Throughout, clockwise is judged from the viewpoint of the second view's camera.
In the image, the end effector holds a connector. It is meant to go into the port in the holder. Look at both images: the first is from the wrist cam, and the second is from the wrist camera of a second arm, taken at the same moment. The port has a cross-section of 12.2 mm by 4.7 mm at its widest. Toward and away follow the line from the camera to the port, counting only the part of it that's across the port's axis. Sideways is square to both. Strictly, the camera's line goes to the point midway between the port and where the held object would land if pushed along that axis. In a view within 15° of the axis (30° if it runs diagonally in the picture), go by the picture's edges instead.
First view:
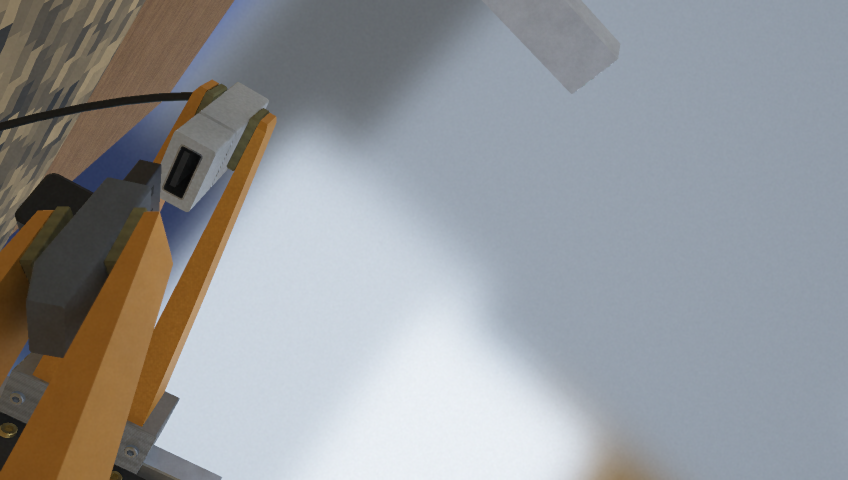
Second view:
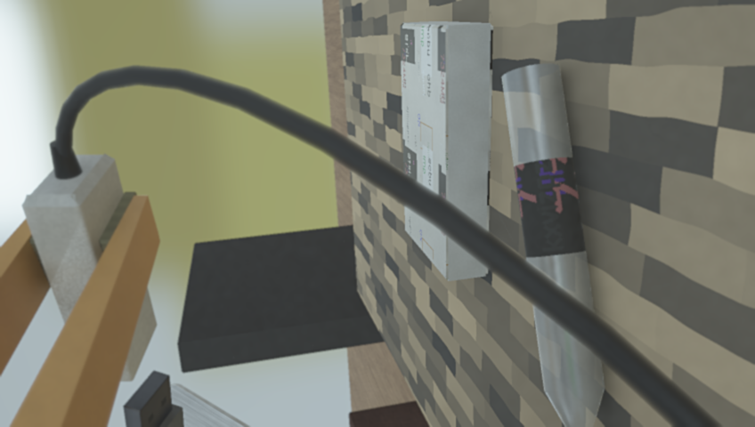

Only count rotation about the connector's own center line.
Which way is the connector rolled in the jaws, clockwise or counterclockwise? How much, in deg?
Counterclockwise, 13°

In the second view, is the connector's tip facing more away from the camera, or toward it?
Toward
